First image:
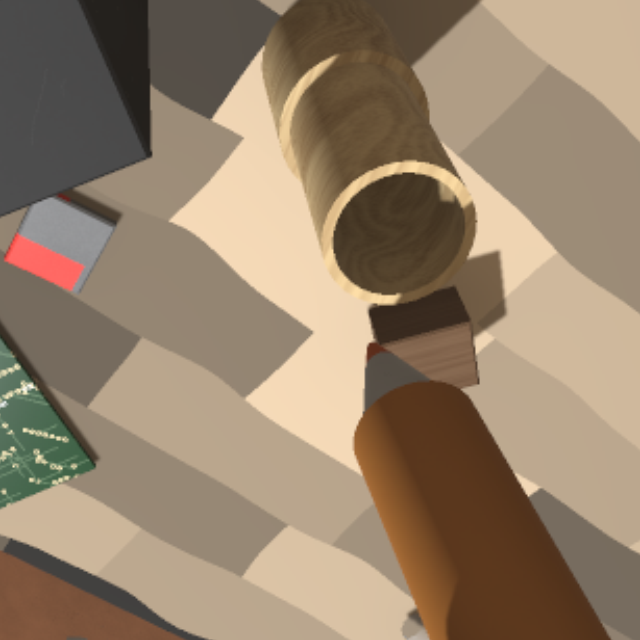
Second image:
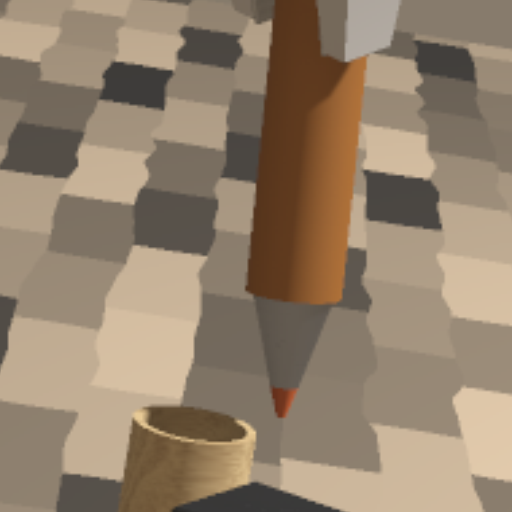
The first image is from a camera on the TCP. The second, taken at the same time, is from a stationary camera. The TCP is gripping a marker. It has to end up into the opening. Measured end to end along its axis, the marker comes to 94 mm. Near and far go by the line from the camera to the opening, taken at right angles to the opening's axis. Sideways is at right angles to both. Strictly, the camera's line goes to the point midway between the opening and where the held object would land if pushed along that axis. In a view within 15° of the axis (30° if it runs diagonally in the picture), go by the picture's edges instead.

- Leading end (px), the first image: [372, 346]
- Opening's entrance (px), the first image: [398, 236]
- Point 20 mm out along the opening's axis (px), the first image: [425, 301]
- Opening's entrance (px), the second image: [194, 424]
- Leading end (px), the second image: [281, 416]
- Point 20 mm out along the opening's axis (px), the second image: [210, 326]
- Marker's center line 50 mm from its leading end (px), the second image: [306, 165]
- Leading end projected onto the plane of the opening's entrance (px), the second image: [279, 424]
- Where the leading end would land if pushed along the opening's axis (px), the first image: [370, 341]
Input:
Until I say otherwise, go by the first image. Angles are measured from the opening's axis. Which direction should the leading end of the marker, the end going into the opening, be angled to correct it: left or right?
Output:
right
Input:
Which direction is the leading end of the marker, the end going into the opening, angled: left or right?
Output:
left
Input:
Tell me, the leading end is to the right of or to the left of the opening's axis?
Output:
Left
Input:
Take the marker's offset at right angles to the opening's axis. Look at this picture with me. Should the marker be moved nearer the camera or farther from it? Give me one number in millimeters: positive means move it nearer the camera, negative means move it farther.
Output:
+16.6 mm
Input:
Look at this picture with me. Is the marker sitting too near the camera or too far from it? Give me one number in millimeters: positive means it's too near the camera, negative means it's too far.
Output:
-16.6 mm
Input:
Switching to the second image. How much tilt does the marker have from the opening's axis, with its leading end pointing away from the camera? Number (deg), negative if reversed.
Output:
-4
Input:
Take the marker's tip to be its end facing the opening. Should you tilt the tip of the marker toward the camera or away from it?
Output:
away
